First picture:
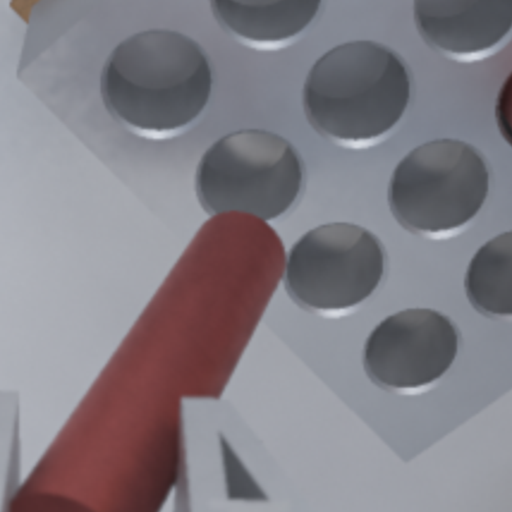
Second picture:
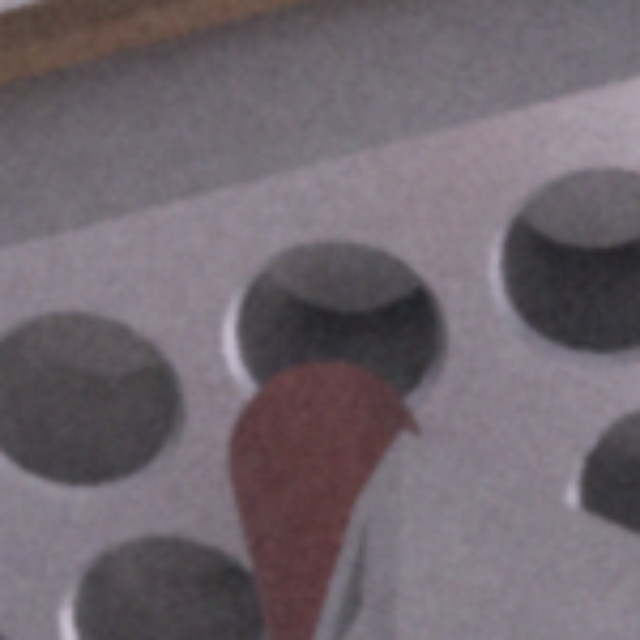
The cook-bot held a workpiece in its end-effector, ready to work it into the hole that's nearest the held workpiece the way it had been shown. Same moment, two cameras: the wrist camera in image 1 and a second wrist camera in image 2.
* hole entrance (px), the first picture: (251, 181)
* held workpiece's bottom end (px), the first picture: (239, 255)
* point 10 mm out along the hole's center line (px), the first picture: (257, 213)
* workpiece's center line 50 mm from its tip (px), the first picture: (104, 478)
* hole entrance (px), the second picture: (335, 339)
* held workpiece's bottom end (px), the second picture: (324, 456)
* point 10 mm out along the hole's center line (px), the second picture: (327, 416)
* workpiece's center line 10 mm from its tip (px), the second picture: (343, 505)
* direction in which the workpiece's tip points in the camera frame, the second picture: [-0.16, -0.13, 0.98]
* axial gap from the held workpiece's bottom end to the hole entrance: 19.7 mm
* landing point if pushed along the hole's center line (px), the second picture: (341, 300)
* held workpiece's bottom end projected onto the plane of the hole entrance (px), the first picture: (229, 187)
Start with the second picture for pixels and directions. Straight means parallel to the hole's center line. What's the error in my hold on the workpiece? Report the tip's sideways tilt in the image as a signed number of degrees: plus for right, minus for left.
-8°
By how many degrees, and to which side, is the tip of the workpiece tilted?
8° to the left
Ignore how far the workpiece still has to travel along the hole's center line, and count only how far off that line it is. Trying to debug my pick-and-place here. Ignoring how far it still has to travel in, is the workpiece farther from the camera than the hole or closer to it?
Closer
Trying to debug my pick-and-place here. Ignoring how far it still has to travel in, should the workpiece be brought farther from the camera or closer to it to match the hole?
Farther
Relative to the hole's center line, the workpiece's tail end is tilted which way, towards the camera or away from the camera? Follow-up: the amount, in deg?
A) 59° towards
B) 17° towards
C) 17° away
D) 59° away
B
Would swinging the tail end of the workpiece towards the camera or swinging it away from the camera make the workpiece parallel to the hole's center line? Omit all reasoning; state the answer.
away
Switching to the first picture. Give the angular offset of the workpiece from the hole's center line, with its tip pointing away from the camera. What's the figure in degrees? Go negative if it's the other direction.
6
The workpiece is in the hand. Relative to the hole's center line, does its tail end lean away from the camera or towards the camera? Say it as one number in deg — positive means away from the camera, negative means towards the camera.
-6
